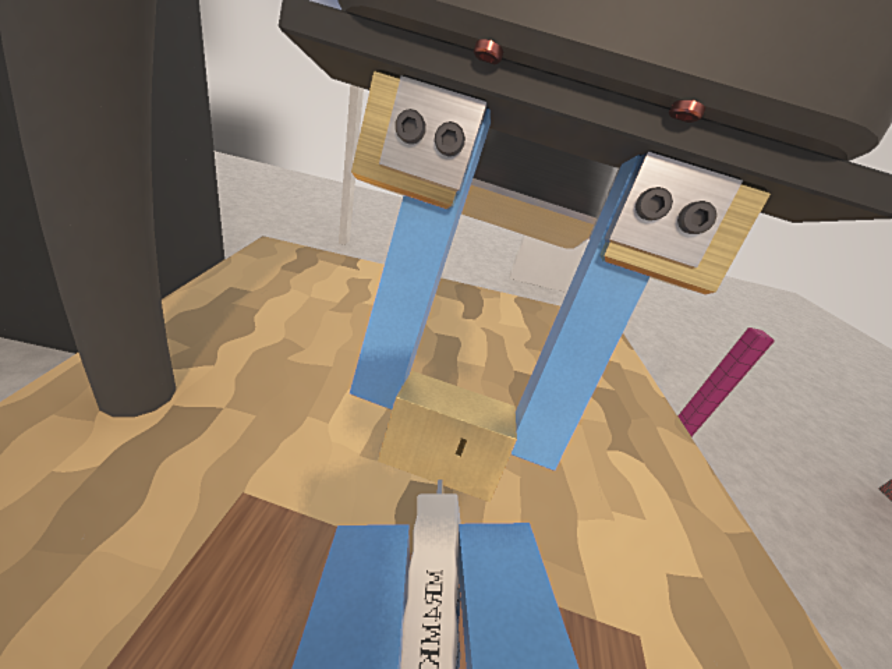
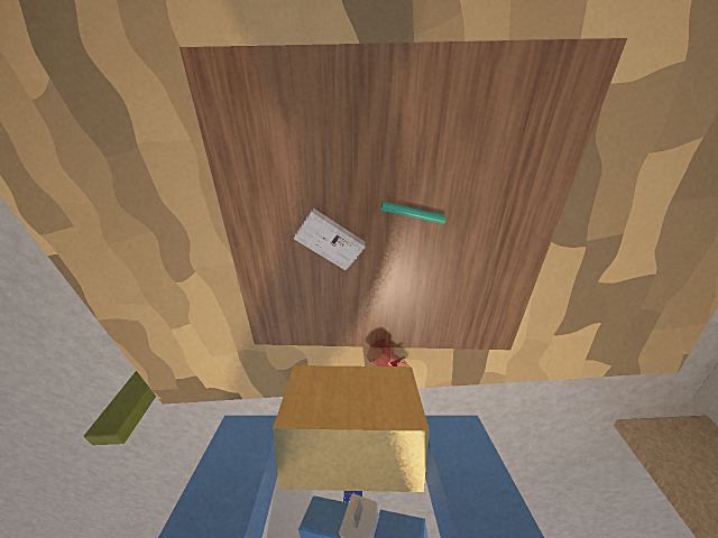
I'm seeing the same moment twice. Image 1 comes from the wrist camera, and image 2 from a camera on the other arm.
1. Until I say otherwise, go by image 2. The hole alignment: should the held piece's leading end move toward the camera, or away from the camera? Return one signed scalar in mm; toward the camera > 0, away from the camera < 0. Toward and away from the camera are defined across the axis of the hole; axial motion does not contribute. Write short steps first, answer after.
Image 2: tip at (355, 506), hole at (366, 459)
Image 1: tip at (441, 486), hole at (461, 447)
Let g be the gap along the axis, d the offset away from image 2's camera, and s the offset to the right in image 2
s ≈ -2.5 mm
In image 2 it looks 9.6 mm out along the axis: 0.63 g - 0.78 d - 0.02 s = 9.6
In image 1 it looks 8.1 mm out along the axis: 0.57 g + 0.82 d + 0.11 s = 8.1
Solving: g = 14.9 mm, d = -0.2 mm
Answer: -0.2
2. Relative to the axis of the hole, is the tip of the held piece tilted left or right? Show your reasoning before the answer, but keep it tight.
Tip at (355, 506)
10 mm back along its center line: (361, 527)
If it were straight, that would be at (355, 534)
The difference has a component of 5.8 px right
At about 3.94 px/mm, that's 5.8 / 3.94 = 1.5 mm
Its rear end leans asin(1.5 / 10) = 9° that way, so its tip points left
Answer: left
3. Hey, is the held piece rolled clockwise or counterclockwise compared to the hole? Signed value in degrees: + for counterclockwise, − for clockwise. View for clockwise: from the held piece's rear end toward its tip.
+21
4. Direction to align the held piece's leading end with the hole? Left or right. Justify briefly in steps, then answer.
Tip at (355, 506), hole at (366, 459)
Gap along the axis ≈ 14.9 mm
Pushed straight in, it lands at (355, 460)
Its miss has a component of 11.2 px left
Scale that way ≈ 4.42 px/mm
Offset = 11.2 / 4.42 = 2.5 mm
Answer: right
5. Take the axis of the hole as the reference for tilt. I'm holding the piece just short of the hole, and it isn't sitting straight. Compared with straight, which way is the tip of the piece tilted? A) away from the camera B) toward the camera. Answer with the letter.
B
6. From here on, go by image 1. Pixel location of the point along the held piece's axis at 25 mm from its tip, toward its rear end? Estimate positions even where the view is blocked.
(432, 638)
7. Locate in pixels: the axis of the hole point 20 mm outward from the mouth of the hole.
(449, 510)
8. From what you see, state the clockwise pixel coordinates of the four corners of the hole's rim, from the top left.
(461, 438), (467, 440), (460, 456), (455, 454)
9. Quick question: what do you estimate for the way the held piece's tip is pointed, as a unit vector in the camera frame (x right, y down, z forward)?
[0.06, -0.46, 0.89]
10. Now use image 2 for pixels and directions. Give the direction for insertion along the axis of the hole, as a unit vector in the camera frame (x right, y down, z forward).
[0.00, -0.95, -0.30]
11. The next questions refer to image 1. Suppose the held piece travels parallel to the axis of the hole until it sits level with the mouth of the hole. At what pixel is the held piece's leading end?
(451, 443)
